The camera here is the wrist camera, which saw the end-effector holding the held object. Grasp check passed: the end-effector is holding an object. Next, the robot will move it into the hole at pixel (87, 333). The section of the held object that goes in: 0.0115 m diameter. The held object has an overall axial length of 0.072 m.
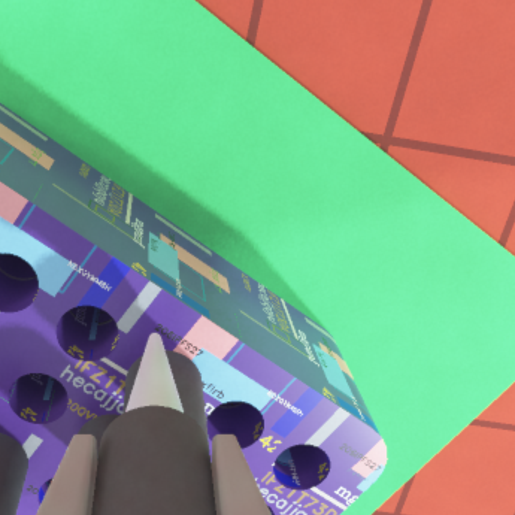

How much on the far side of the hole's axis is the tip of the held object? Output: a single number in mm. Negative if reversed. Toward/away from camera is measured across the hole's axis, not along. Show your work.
Leading end at [154, 338], hole at [87, 333]
Gap along the axis ≈ 8.2 mm
Pushed straight in, it lands at [155, 319]
Its miss has a component of 20.8 px nearer to the camera
Scale that way ≈ 4.41 px/mm
Offset = 20.8 / 4.41 = 4.7 mm
=> -4.7
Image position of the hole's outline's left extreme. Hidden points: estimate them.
[56, 330]
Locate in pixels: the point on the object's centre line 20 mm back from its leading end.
[154, 392]
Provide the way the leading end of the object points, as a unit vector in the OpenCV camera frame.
[0.00, -0.44, 0.90]
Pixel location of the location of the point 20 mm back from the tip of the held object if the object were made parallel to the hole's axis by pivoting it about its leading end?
[154, 392]
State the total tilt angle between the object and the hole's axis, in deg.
0
